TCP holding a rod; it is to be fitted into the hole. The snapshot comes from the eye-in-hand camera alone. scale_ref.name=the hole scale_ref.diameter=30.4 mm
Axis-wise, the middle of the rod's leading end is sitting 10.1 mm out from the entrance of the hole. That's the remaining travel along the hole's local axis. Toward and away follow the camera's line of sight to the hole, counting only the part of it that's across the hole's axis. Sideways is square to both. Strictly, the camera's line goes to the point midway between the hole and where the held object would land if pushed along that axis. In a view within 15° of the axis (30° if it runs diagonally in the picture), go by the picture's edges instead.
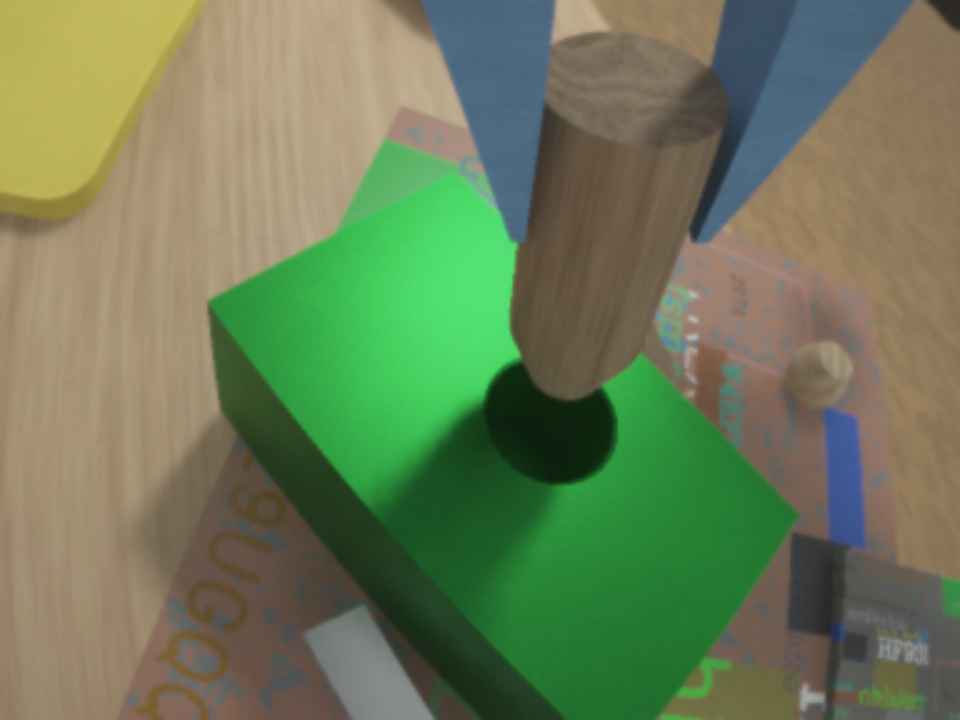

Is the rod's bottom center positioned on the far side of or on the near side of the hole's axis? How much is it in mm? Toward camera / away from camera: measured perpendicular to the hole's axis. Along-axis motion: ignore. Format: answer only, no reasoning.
far side, 6 mm
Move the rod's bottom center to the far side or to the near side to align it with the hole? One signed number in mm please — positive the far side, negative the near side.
-6
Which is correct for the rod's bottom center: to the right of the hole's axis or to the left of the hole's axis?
left
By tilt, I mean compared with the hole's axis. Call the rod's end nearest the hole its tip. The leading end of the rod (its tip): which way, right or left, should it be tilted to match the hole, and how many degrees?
Left, 12°
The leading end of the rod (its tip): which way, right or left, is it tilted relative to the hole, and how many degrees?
Right, 12°
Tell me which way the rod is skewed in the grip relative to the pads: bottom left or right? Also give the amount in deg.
0°
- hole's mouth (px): (552, 416)
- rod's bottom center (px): (566, 366)
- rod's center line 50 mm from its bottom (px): (607, 198)
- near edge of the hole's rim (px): (513, 463)
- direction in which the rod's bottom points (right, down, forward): [0.00, 0.64, 0.77]
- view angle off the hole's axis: 33°
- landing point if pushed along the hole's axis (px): (549, 387)
